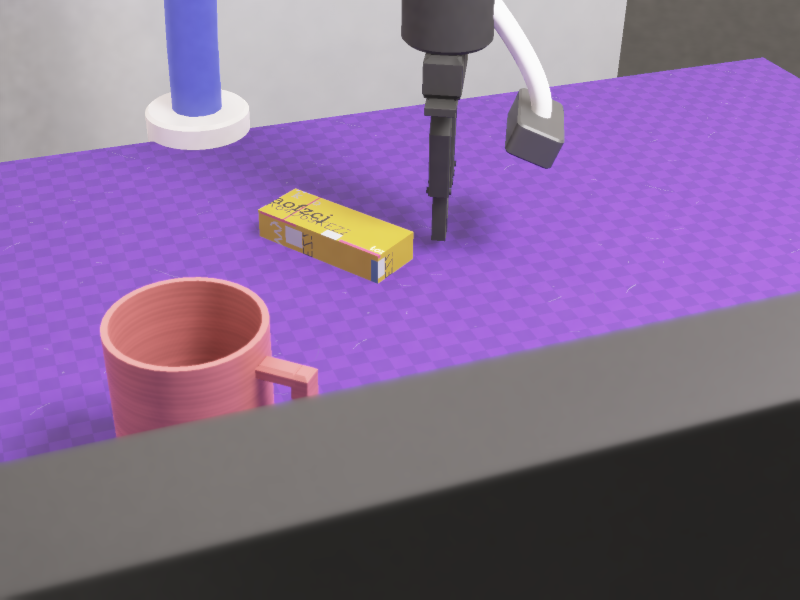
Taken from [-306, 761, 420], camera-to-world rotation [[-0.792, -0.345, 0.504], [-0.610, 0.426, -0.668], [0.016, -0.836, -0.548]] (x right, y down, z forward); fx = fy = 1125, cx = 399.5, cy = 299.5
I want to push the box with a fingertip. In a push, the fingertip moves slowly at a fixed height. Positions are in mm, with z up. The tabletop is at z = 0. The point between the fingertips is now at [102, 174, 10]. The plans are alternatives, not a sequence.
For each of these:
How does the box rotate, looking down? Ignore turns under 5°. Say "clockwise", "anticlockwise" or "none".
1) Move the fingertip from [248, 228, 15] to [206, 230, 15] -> none
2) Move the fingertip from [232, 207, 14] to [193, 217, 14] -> none
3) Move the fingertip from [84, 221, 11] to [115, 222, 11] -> none
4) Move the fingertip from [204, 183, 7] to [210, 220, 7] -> anticlockwise
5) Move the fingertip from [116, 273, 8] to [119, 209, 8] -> anticlockwise
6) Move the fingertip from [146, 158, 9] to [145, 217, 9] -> clockwise
